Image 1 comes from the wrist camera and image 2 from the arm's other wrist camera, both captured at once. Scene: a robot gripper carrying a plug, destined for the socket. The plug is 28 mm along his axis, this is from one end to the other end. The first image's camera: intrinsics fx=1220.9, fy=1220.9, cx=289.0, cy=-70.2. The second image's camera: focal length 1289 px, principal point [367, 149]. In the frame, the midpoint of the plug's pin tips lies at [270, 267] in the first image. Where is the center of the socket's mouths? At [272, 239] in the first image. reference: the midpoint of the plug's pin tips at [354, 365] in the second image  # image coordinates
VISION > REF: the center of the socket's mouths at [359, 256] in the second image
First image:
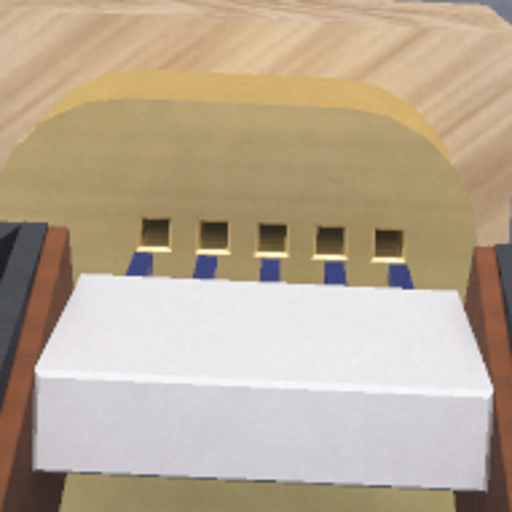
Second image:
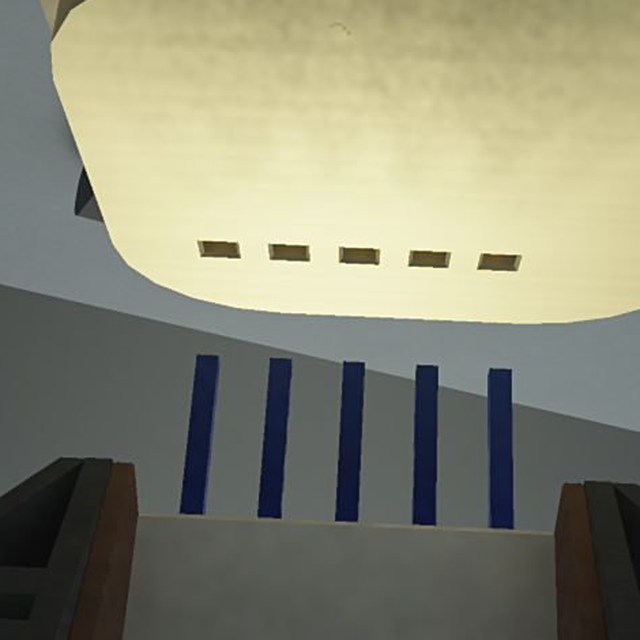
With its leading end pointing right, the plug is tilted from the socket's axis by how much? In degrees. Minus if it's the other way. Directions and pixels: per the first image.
0
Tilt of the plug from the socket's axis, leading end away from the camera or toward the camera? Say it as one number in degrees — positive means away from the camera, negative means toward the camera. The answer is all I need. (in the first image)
0
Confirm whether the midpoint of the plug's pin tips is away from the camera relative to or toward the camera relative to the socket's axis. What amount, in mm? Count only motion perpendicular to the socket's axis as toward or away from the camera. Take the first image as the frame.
Toward, 0.4 mm
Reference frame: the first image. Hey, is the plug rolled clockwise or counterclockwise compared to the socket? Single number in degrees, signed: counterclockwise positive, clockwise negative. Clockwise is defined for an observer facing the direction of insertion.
0
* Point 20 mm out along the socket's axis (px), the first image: [267, 331]
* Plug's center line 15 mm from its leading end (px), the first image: [266, 344]
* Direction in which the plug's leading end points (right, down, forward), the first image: [0.00, -0.07, 1.00]
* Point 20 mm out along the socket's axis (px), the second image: [345, 537]
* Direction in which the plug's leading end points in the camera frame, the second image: [0.04, -0.88, 0.48]
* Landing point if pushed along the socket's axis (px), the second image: [359, 258]
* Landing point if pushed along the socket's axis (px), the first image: [272, 235]
